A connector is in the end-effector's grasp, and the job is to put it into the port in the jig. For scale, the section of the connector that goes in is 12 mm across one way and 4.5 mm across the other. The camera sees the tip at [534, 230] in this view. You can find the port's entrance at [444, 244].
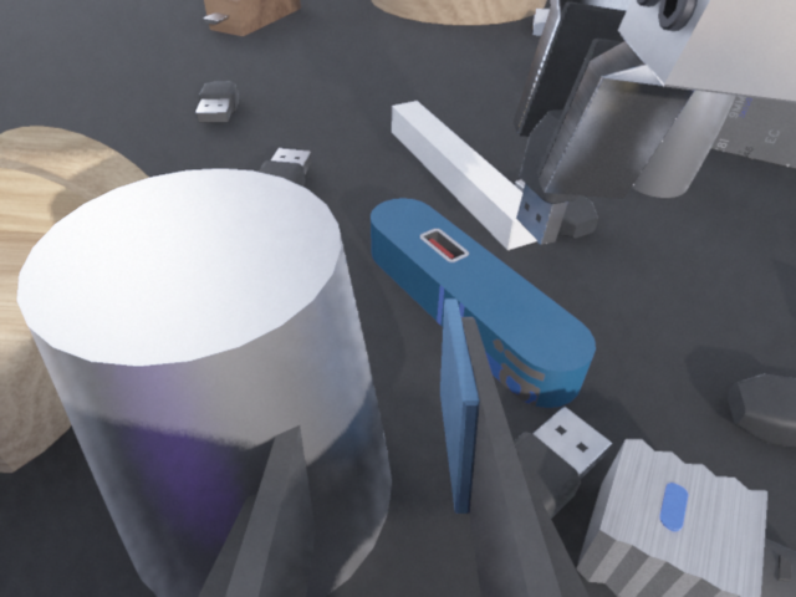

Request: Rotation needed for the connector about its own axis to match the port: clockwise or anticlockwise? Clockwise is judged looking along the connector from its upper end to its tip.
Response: anticlockwise

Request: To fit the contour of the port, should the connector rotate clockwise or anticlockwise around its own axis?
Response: anticlockwise

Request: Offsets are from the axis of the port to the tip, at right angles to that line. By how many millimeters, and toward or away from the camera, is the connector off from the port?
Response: 1 mm toward the camera.

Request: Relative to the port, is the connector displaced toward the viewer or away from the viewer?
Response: Toward the viewer

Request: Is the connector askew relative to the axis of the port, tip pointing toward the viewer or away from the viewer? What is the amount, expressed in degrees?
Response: toward, 3.2°

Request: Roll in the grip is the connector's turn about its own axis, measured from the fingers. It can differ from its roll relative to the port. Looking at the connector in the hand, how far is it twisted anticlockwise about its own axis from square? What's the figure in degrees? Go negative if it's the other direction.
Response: +15.2
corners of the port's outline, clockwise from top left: [422, 236], [437, 230], [466, 253], [451, 260]
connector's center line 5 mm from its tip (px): [539, 213]
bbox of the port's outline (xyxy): [422, 230, 466, 260]
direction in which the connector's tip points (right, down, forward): [-0.08, 0.74, 0.66]
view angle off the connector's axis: 58.8°
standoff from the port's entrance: 9 mm
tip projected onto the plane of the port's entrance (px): [528, 258]
